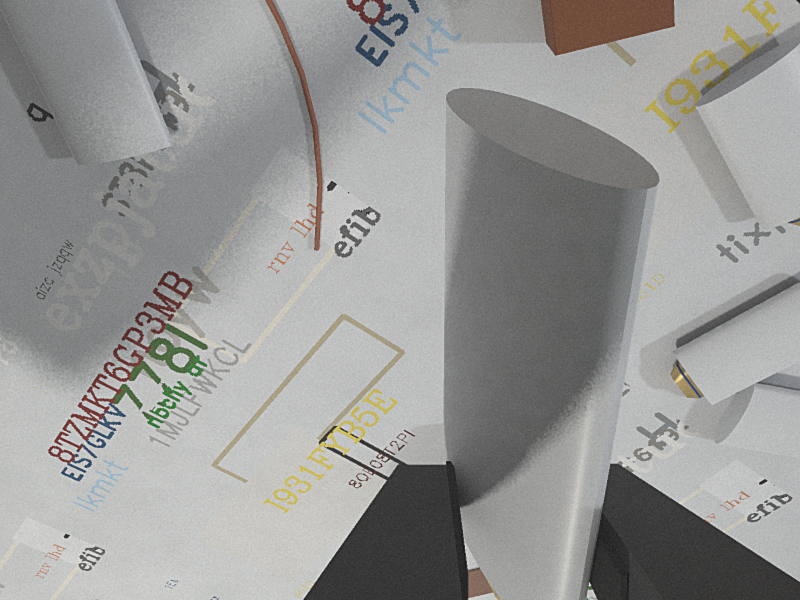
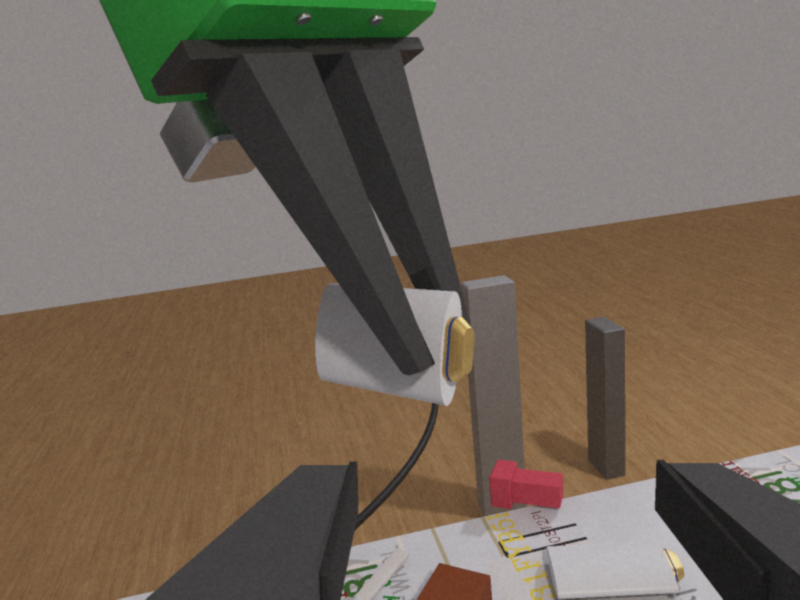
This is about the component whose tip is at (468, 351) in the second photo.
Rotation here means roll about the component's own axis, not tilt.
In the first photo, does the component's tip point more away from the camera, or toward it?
Away

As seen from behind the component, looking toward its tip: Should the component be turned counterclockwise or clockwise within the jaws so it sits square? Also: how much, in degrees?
Clockwise, 19°

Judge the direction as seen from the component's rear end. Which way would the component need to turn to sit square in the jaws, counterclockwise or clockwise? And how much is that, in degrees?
Clockwise, 19°
